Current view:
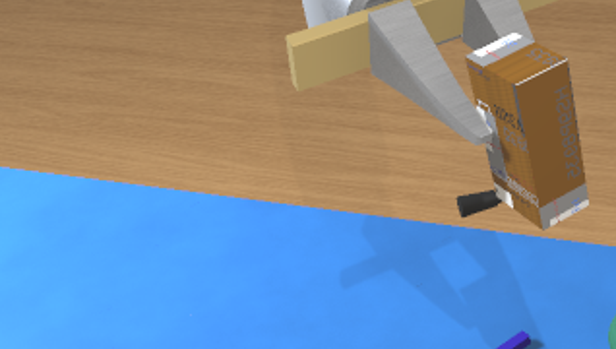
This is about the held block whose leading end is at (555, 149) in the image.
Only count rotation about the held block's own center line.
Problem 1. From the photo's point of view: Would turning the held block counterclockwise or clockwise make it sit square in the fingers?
clockwise
